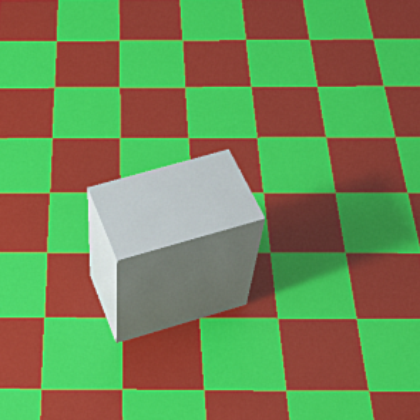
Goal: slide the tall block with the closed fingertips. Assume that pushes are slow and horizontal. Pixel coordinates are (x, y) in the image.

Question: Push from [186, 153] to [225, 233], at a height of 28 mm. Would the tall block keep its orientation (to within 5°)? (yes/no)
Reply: no
